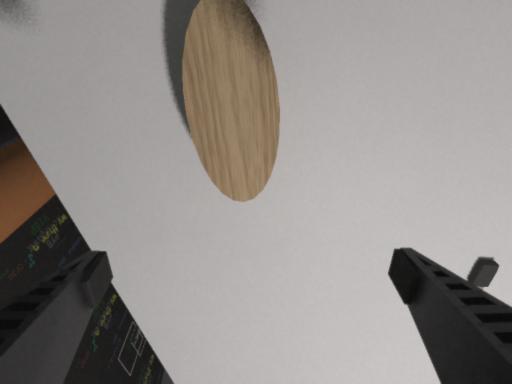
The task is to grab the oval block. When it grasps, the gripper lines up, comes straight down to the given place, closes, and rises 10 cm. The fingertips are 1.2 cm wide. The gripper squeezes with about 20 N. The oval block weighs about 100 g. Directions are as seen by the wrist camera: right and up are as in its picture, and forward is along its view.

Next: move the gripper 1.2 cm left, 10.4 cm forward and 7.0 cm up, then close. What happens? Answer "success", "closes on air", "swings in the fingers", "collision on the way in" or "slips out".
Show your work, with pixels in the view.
Open fingertips: (162, 125) and (308, 124)
Their height above the table: 0.9 cm
Way in: clear.
The fingers overlap it by 2.4 cm from their tips.
Width at the pads: 5.3 cm
Once gripped, the pads press on it about 5° from head-on.
Weight: about 100 g
Center of mass: (234, 105), 1.5 cm horizontally from the middle of where it's gripped
The pads can hold that.
Answer: success

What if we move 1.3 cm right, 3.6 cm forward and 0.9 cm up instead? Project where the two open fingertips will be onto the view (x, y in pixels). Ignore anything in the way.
(174, 227) and (386, 225)

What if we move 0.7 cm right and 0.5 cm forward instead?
(137, 260) and (404, 257)

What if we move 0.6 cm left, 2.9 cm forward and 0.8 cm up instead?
(127, 230) and (350, 229)
